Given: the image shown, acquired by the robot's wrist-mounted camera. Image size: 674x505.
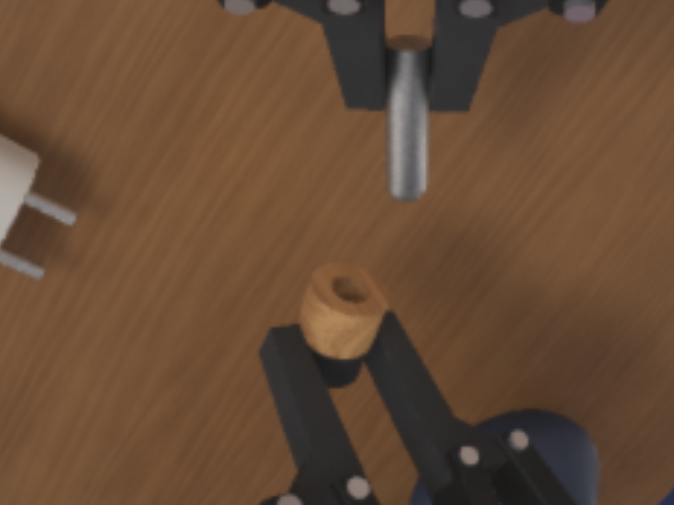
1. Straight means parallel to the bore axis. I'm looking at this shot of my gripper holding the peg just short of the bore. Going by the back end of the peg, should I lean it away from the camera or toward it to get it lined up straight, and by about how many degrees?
Away from the camera, 3.7°

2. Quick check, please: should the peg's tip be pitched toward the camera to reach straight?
Yes

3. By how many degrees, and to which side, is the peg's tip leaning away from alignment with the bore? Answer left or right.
16.8 degrees, right

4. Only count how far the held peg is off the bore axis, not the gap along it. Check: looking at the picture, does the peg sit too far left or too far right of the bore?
Too far right

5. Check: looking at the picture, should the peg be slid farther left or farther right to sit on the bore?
Farther left

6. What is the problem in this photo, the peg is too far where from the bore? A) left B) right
B

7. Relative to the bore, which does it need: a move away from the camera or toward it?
toward

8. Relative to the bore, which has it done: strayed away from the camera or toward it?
away
